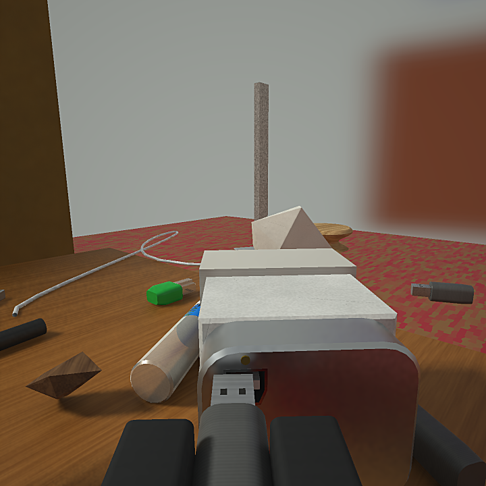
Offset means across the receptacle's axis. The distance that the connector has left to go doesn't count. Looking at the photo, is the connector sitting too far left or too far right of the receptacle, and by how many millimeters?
Too far left, 2.6 mm
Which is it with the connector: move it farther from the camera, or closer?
Move it farther from the camera, 1.7 mm.
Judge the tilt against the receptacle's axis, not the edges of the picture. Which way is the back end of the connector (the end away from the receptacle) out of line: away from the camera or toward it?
Away from the camera
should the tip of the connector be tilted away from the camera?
yes
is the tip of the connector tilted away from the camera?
no
